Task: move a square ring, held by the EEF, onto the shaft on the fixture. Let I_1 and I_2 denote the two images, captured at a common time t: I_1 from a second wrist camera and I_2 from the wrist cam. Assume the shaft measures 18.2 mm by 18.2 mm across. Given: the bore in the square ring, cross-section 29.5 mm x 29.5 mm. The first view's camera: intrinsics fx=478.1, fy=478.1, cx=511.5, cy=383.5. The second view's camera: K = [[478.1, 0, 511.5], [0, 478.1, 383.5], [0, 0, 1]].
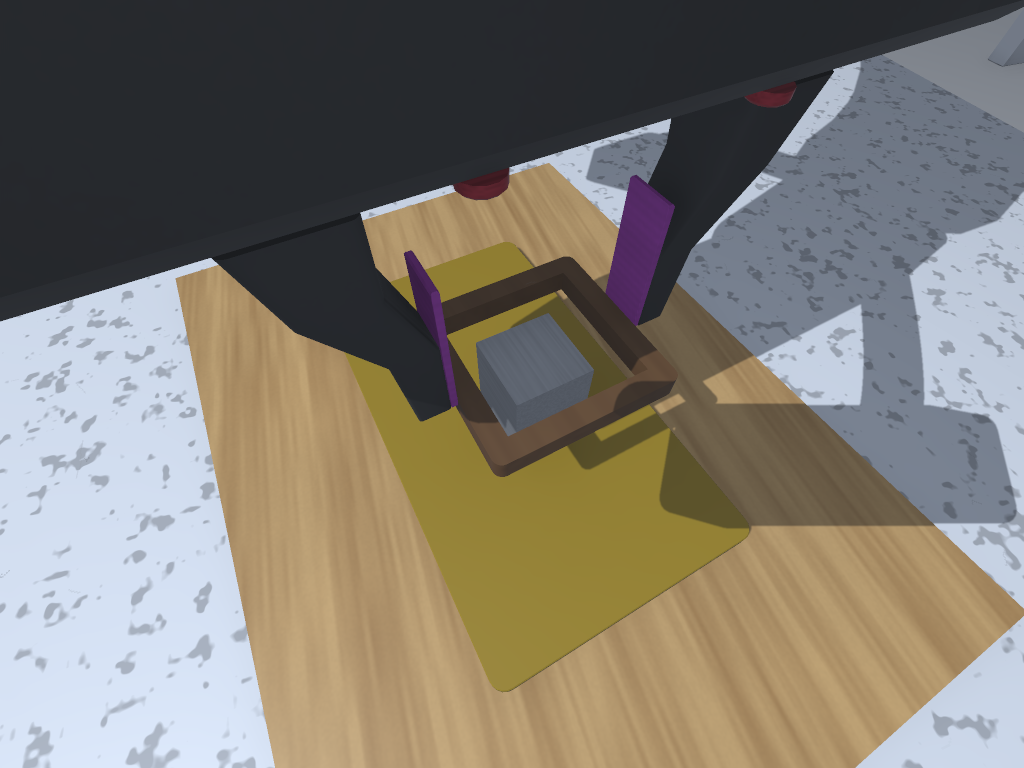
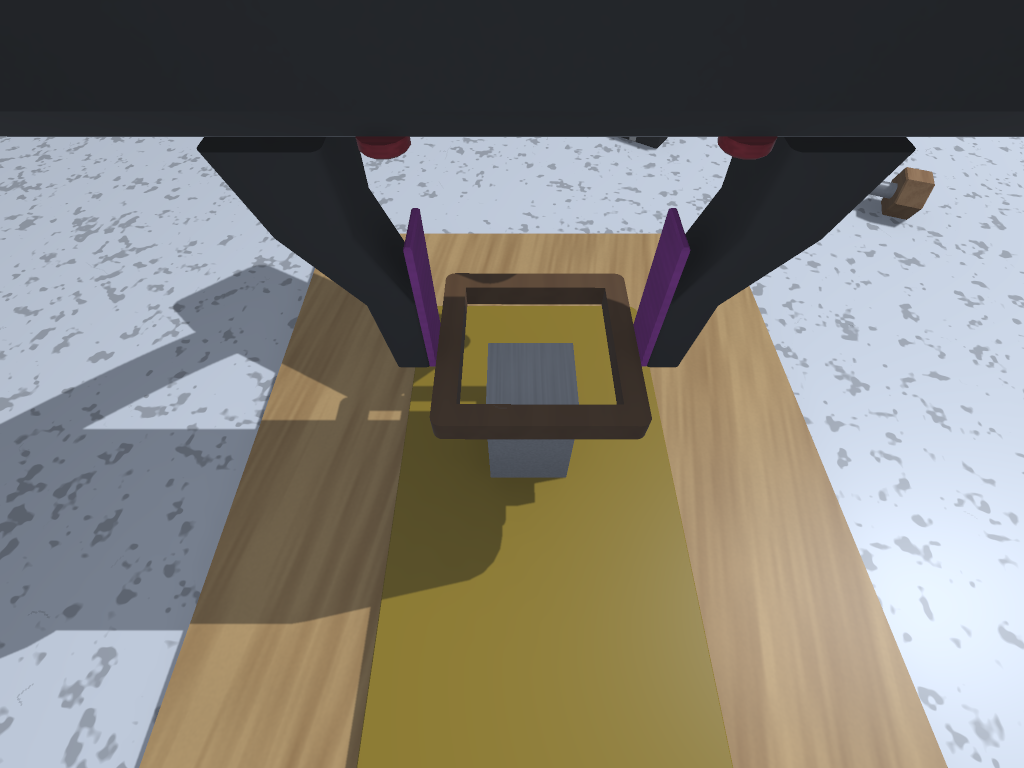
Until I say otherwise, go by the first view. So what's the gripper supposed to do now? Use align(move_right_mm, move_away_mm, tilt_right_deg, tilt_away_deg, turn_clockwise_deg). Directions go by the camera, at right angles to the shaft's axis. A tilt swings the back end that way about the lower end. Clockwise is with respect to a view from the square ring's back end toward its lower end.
align(-0.9, 3.1, 0, 0, 0)
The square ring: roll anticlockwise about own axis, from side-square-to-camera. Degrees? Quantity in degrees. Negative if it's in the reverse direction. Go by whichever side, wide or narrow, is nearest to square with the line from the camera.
33.7
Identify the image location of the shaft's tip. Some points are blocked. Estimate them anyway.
(533, 356)
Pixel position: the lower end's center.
(537, 360)
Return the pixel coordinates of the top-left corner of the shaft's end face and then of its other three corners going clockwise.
(475, 342), (548, 312), (594, 369), (516, 405)
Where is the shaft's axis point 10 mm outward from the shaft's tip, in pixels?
(535, 323)
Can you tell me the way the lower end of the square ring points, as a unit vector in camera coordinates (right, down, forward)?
[0.00, 0.57, 0.82]
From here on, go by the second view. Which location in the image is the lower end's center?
(536, 356)
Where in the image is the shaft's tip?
(531, 377)
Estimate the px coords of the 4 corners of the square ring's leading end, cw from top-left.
(448, 290), (619, 290), (647, 440), (432, 440)
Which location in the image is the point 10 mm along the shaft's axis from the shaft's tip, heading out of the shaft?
(533, 345)
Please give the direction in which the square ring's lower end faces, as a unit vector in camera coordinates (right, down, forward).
[0.00, 0.58, 0.81]
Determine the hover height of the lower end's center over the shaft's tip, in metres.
0.0027 m
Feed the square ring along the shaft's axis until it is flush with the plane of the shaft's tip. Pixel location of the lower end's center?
(535, 364)
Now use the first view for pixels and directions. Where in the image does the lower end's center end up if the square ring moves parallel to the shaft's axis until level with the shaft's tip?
(537, 368)
